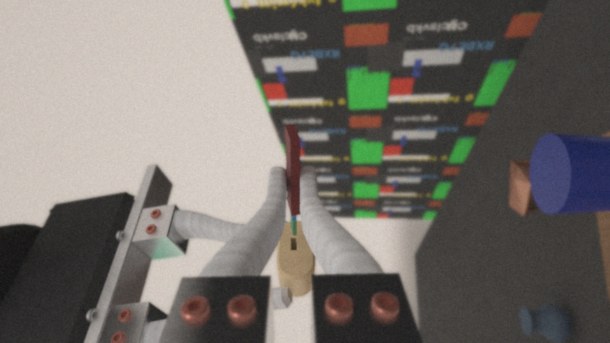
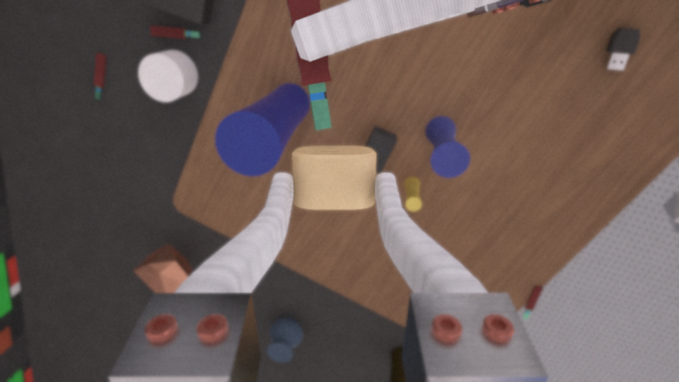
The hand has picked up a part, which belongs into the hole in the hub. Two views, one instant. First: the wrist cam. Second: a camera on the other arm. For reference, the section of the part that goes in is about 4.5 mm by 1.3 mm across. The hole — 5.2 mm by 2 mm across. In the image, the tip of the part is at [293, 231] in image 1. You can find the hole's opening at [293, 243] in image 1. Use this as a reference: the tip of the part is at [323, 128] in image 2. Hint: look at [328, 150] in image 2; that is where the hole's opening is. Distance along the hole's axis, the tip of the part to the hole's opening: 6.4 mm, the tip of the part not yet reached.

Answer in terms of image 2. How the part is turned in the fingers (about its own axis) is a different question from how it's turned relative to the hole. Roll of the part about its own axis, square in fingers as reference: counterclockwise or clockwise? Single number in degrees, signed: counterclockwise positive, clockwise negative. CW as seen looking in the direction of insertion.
12
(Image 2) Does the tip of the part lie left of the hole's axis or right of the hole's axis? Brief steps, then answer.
Tip at [323, 128], hole at [328, 150]
Gap along the axis ≈ 6.4 mm
Pushed straight in, it lands at [323, 150]
Its miss has a component of 5.3 px left
Scale that way ≈ 3.43 px/mm
Offset = 5.3 / 3.43 = 1.5 mm
So: Left
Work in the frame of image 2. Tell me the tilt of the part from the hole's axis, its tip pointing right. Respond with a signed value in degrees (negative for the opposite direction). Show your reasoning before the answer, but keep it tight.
Tip at [323, 128]
30 mm back along its center line: [305, 16]
If it were straight, that would be at [321, 14]
The difference has a component of 16.4 px left
At about 3.8 px/mm, that's 16.4 / 3.8 = 4.3 mm
Its back end leans asin(4.3 / 30) = 8° that way, so its tip points right
So: 8
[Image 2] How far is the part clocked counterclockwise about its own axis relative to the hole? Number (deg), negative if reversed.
11
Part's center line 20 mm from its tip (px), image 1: [293, 190]
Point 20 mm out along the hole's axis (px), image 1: [292, 213]
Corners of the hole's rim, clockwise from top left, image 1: [291, 237], [296, 237], [296, 249], [291, 250]
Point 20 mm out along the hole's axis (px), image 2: [328, 79]
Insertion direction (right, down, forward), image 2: [0.00, 0.95, 0.31]
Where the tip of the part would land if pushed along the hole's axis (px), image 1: [293, 240]
